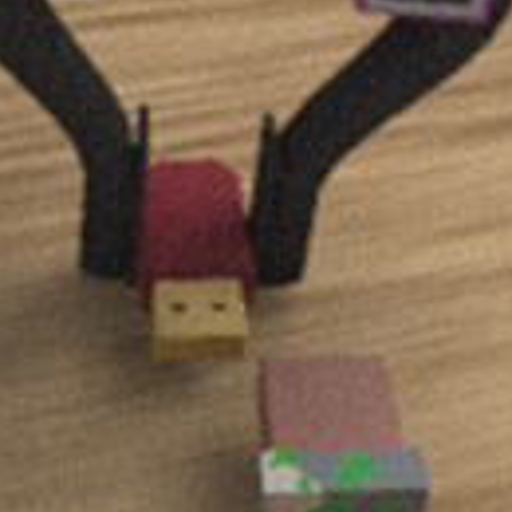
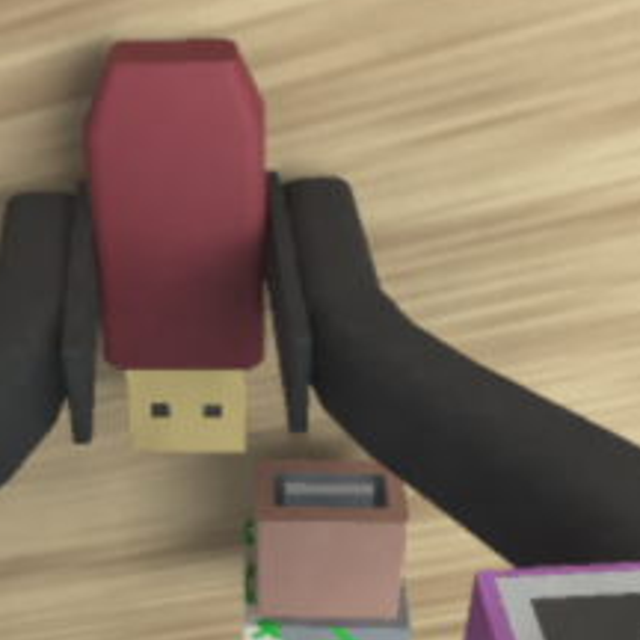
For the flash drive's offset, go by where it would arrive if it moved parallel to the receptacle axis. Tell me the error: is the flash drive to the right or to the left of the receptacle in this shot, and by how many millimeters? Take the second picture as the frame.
To the left, 15.1 millimeters

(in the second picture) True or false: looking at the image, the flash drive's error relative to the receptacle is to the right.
False

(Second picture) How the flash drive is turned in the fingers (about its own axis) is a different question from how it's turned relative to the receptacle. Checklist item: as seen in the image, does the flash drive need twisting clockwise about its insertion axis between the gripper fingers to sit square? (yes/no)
No

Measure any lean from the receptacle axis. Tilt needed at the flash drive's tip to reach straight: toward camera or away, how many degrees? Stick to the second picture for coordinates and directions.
Away, 5°

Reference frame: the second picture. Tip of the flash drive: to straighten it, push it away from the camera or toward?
Away

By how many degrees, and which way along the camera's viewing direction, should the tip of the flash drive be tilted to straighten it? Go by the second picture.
5° away from the camera
